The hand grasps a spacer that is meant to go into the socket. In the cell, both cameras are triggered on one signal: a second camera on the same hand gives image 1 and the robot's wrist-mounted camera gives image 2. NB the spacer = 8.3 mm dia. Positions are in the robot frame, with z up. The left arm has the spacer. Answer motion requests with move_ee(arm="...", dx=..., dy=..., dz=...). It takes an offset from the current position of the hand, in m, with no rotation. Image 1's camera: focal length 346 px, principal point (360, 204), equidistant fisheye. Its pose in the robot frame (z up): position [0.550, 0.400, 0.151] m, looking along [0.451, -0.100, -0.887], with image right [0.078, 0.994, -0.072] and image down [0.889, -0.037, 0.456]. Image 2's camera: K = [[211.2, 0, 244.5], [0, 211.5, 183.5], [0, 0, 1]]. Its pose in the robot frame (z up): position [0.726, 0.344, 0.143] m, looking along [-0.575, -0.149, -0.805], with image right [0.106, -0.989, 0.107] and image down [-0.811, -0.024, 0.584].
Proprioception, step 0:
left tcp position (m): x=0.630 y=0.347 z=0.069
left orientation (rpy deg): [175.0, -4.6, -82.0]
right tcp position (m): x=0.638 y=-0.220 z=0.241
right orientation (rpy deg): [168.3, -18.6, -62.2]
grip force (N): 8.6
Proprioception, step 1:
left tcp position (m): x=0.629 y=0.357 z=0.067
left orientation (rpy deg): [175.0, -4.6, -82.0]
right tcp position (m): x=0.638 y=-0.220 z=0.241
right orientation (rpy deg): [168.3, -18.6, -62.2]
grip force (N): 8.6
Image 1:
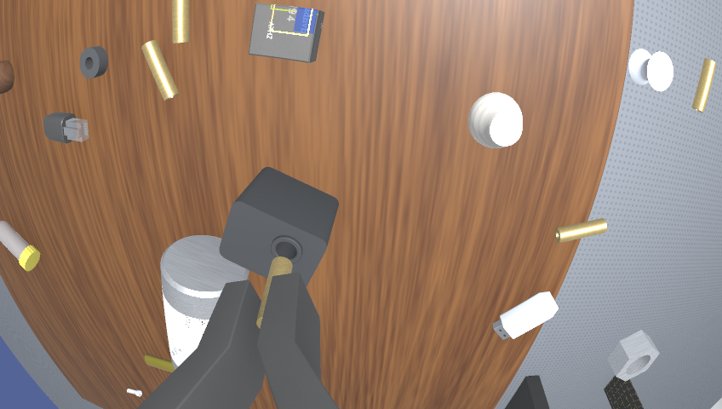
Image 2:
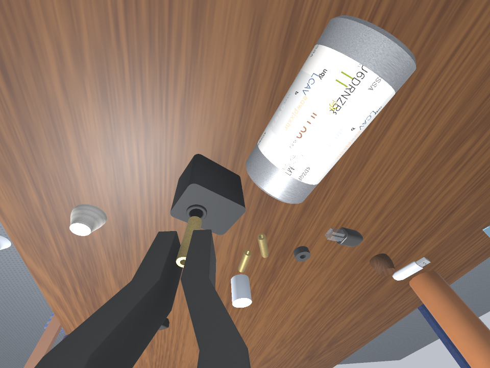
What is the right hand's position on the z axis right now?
0.241
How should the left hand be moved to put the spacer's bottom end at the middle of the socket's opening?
move_ee(arm="left", dx=-0.001, dy=0.000, dz=-0.008)
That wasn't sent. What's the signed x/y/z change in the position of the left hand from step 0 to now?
x=-0.001 y=0.010 z=-0.002
